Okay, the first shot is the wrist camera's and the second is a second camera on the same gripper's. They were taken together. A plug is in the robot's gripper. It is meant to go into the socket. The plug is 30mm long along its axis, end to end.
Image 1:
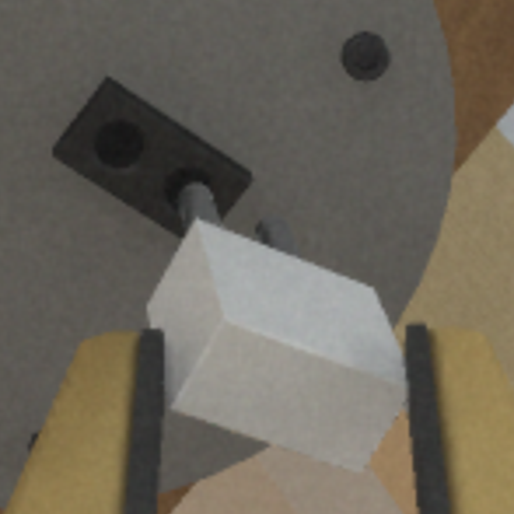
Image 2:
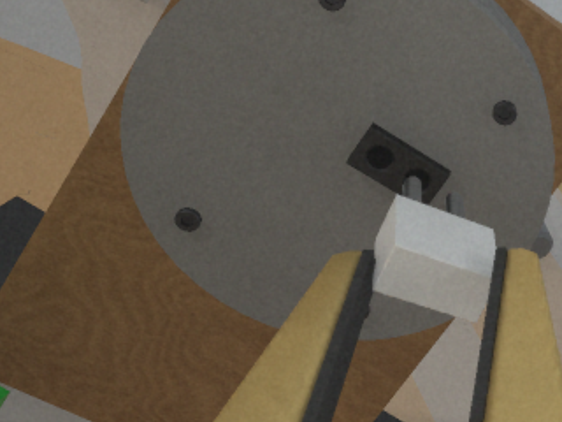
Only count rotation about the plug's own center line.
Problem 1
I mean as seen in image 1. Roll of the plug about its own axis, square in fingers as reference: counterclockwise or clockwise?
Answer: clockwise
